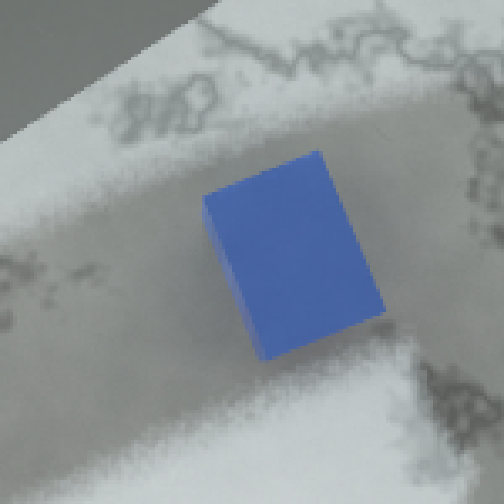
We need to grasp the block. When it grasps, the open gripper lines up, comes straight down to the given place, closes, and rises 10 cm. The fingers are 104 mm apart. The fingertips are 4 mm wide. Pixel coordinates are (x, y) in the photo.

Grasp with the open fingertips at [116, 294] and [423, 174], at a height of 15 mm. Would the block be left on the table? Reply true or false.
false
